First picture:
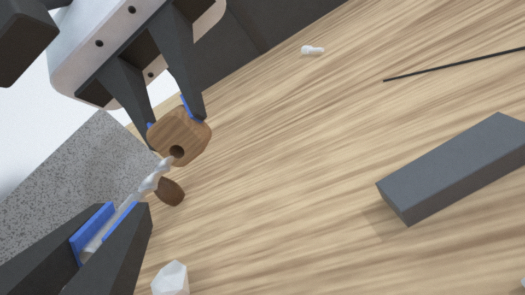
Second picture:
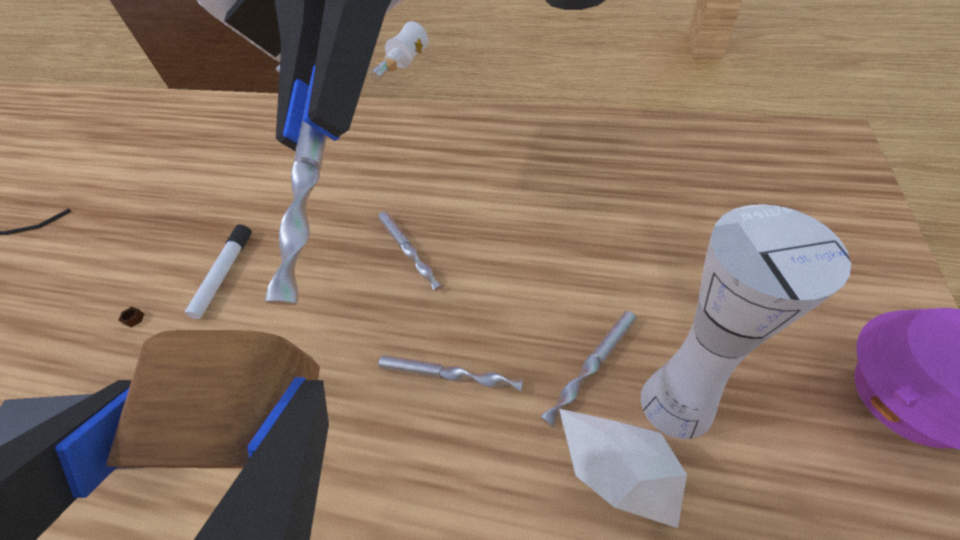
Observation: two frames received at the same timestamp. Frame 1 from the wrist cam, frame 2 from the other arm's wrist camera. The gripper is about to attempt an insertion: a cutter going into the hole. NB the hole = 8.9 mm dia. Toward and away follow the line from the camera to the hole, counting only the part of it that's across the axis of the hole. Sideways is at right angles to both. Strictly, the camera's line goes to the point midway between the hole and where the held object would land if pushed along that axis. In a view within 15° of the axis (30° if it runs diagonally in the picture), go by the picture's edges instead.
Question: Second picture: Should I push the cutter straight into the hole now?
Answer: Yes. It's lined up and straight, so slide it straight in.
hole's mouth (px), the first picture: [176, 152]
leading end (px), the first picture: [169, 160]
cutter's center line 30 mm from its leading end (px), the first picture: [146, 189]
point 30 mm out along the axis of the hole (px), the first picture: [157, 175]
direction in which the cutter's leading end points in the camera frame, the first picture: [-0.01, -0.36, 0.93]
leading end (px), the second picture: [281, 302]
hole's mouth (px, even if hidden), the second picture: [271, 354]
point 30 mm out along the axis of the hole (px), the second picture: [294, 234]
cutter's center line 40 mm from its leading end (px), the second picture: [308, 161]
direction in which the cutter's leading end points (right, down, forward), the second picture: [0.00, 0.91, -0.41]
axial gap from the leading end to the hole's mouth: 12.1 mm
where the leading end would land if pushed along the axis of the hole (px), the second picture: [271, 354]
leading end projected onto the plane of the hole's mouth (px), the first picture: [176, 152]

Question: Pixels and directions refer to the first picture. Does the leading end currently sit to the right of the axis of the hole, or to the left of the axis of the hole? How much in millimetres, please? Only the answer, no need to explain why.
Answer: 0.0 mm
